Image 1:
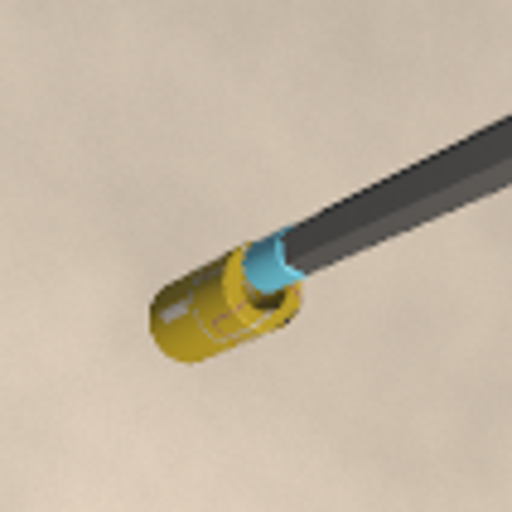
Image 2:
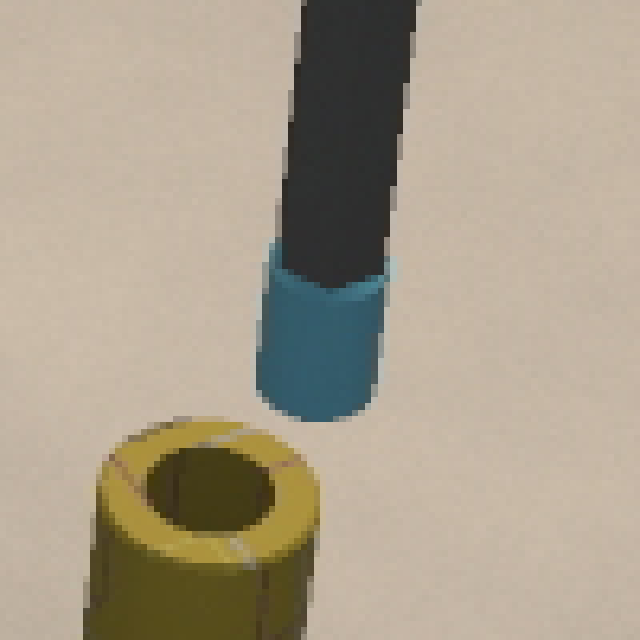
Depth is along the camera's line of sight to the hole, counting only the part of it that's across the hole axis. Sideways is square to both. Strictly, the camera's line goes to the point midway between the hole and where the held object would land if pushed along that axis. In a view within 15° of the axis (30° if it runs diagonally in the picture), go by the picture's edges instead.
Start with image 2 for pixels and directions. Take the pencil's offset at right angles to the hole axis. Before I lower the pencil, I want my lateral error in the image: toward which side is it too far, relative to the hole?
The right.
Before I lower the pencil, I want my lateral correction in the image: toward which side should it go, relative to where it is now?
The left.
